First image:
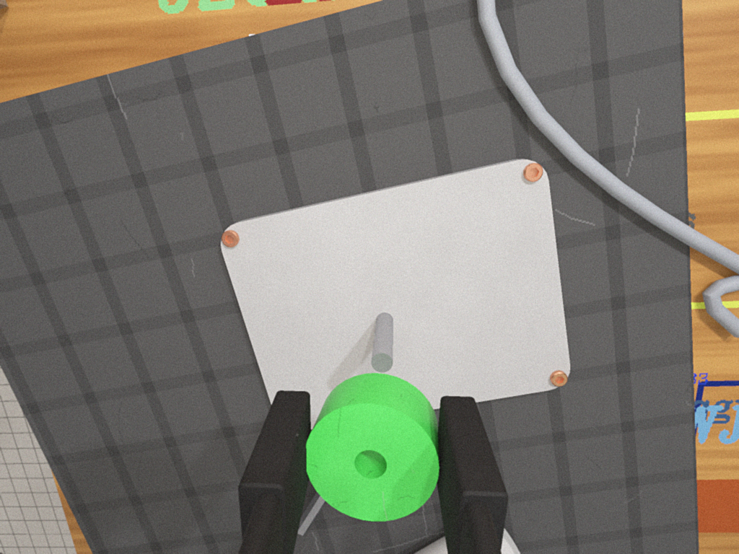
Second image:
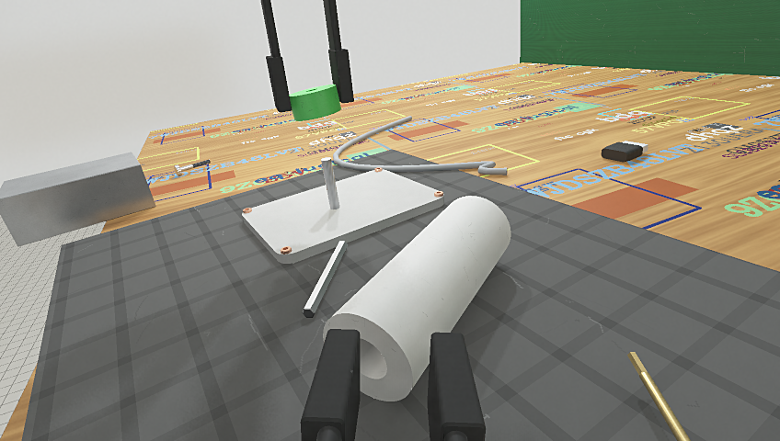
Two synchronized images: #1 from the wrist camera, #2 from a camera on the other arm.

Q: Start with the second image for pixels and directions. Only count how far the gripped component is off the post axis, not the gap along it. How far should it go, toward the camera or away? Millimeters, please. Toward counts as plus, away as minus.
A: -2.9 mm
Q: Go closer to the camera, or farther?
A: Farther.
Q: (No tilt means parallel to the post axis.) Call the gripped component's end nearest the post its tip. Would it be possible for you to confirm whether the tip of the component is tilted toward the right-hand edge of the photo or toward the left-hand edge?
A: It is tilted toward the right-hand edge.
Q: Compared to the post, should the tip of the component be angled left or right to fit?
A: Left.
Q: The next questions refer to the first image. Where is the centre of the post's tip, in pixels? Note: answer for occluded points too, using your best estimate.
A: [382, 362]
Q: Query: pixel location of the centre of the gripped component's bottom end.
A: [378, 426]
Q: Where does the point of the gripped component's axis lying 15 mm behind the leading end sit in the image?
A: [371, 461]
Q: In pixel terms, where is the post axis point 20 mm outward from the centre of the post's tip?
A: [380, 394]
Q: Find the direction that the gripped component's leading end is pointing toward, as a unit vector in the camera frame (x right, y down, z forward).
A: [0.13, -0.24, 0.96]
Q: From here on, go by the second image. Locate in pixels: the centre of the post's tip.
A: [326, 159]
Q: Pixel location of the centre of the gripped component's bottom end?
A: [318, 114]
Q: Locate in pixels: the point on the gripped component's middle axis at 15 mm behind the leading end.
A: [312, 92]
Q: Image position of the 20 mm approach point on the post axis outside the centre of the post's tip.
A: [320, 131]
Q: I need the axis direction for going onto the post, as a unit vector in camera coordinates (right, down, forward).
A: [0.12, 0.90, 0.42]
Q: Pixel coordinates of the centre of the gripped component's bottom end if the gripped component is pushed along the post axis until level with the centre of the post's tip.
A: [326, 160]
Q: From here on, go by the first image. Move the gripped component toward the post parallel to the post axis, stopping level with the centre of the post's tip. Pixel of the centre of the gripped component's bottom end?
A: [381, 370]
